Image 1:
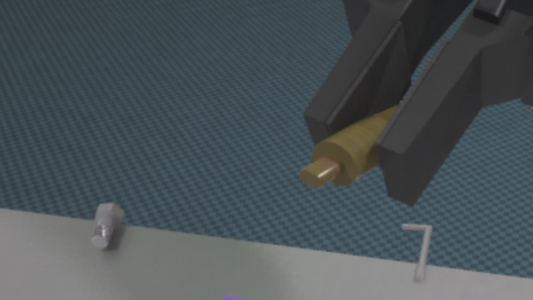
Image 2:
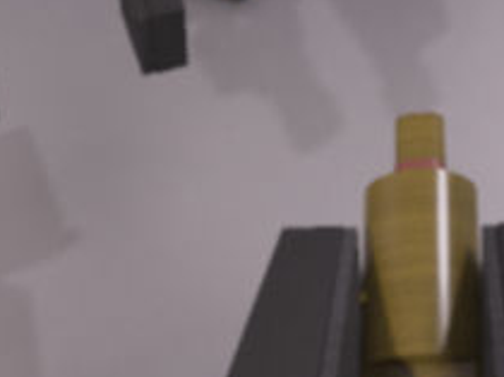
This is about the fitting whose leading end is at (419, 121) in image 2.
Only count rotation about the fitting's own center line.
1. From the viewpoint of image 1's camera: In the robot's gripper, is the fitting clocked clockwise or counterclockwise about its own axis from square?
Clockwise
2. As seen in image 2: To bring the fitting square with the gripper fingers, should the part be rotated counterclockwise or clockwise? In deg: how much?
Clockwise, 6°
